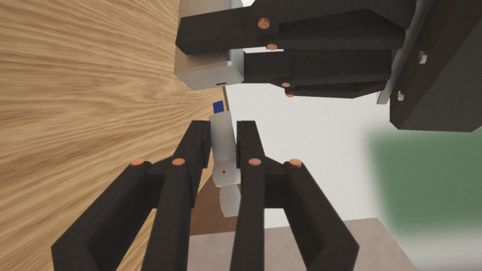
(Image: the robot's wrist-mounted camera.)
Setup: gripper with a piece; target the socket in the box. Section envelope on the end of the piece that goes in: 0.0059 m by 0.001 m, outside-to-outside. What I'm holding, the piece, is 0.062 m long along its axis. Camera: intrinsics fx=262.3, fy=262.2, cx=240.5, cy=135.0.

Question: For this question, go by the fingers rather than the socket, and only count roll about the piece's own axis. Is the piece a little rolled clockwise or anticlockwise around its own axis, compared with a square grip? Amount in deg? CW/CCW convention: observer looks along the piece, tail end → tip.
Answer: Unclear from this view: somewhere between 18 deg clockwise and 26 deg anticlockwise. A closer look or another angle would help.

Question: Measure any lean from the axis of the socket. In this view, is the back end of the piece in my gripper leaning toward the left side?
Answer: No

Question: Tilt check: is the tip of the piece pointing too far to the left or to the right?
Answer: left

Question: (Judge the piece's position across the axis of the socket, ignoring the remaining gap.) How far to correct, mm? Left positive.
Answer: -2 mm

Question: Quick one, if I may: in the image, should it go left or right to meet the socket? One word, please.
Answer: right

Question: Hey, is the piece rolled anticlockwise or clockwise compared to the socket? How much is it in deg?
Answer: Unclear from this view: probably between 21 deg clockwise and 23 deg anticlockwise. I'd look again from closer, or from another side.

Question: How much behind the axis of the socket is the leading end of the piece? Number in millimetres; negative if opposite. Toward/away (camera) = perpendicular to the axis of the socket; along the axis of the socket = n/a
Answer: 1
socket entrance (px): (221, 83)
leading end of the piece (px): (217, 101)
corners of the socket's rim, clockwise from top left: (215, 84), (225, 82), (226, 83), (216, 85)
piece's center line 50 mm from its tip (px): (229, 191)
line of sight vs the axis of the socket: 62 deg
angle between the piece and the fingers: 48 deg
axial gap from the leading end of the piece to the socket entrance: 11 mm
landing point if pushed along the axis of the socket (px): (218, 84)
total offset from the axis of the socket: 2 mm
